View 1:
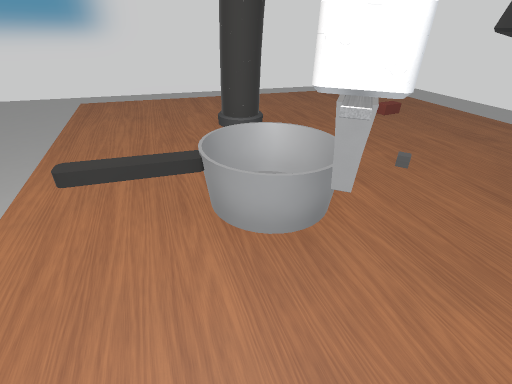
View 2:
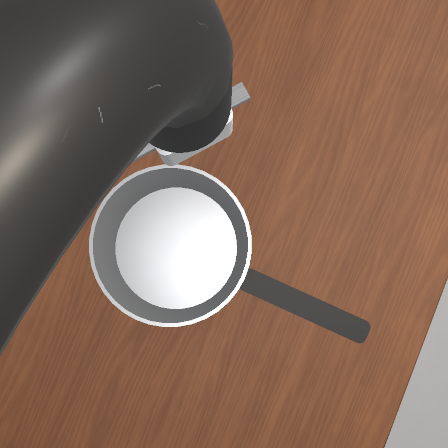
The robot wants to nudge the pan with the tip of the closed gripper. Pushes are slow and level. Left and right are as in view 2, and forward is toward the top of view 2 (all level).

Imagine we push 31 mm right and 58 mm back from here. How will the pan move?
It slides, and turns clockwise by about 20° (seen from above).
